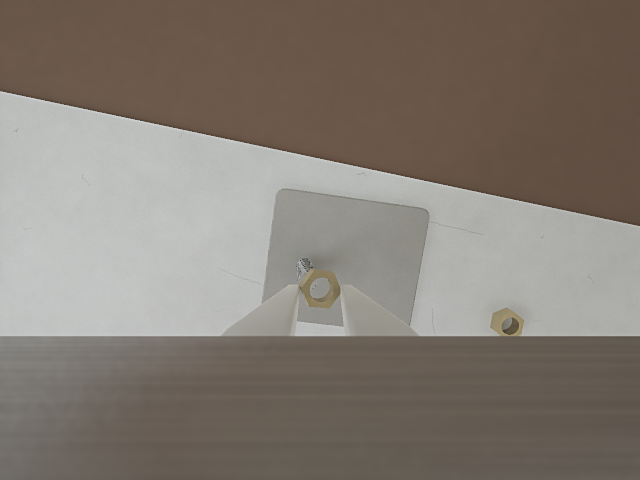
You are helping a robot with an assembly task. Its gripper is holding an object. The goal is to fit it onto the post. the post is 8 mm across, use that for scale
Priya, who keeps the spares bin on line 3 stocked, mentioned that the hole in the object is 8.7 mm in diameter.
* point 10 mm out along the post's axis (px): (308, 287)

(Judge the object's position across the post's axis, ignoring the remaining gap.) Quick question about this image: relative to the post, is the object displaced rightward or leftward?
It's displaced rightward.
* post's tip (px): (307, 281)

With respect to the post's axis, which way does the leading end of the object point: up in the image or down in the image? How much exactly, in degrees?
down, 5°

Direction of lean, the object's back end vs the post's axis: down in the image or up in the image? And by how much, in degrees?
up, 5°
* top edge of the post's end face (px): (307, 271)

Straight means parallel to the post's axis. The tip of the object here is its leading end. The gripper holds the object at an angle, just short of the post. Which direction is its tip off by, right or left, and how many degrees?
Left, 7 degrees

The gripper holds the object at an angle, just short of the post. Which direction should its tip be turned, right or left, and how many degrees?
Right, 7 degrees
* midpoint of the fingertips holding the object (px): (319, 289)

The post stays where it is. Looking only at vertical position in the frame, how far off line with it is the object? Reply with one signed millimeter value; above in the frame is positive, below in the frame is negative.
+1.1 mm
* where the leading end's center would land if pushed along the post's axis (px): (315, 278)
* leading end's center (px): (318, 286)
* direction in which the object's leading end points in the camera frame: [-0.20, -0.07, 0.98]
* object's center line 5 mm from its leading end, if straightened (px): (319, 290)
